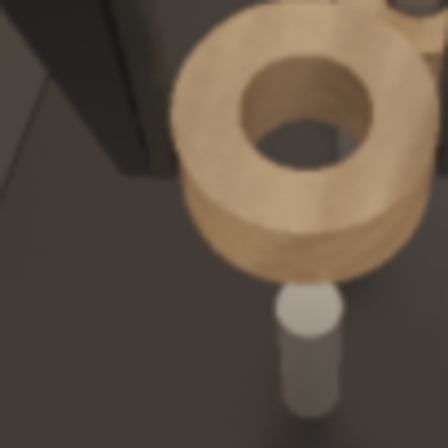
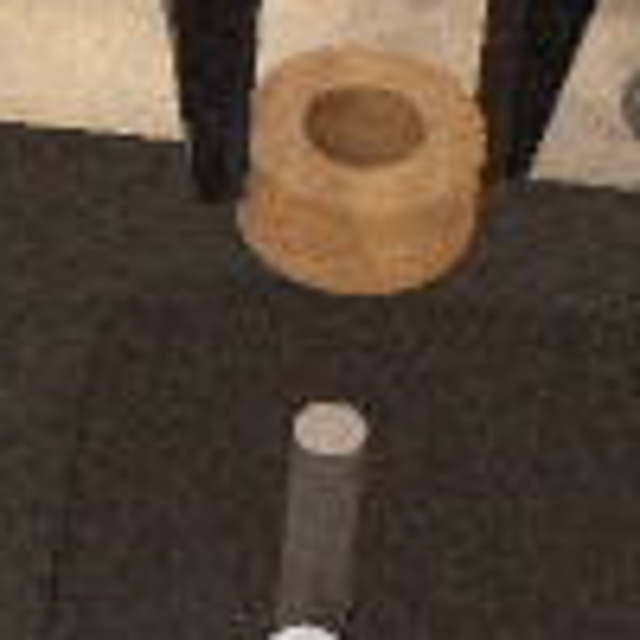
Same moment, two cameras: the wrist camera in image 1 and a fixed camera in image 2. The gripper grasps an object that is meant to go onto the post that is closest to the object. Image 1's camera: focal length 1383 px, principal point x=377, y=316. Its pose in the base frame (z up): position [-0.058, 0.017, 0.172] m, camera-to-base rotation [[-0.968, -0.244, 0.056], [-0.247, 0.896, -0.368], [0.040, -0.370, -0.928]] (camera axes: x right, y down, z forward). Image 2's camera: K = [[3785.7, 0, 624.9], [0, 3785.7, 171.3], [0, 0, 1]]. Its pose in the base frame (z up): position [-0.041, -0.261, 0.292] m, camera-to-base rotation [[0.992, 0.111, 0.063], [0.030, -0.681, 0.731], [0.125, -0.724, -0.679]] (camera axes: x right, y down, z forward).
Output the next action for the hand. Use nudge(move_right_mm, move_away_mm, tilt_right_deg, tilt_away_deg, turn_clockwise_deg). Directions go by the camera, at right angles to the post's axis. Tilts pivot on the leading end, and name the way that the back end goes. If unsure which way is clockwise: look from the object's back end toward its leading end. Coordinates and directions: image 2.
nudge(-0.1, 0.5, 0, 0, 0)

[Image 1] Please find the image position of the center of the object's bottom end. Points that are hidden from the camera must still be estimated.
x=307, y=173

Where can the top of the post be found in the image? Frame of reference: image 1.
x=309, y=306

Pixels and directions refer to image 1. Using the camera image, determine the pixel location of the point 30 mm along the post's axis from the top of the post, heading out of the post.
x=307, y=162

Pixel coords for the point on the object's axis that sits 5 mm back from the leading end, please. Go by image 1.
x=306, y=143

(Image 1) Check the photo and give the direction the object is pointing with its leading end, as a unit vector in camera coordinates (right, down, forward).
[-0.04, 0.37, 0.93]

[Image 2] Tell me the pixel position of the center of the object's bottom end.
x=355, y=212

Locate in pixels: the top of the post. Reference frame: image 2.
x=330, y=428

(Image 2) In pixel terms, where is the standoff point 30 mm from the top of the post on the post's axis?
x=356, y=184

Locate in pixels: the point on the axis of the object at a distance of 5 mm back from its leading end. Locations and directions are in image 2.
x=359, y=169

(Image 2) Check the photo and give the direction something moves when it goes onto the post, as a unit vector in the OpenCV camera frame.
[-0.12, 0.72, 0.68]

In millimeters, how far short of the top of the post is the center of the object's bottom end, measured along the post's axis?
27 mm

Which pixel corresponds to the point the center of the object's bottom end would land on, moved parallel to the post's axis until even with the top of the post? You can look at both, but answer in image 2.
x=331, y=432

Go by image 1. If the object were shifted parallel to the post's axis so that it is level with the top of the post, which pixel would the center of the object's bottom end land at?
x=309, y=301
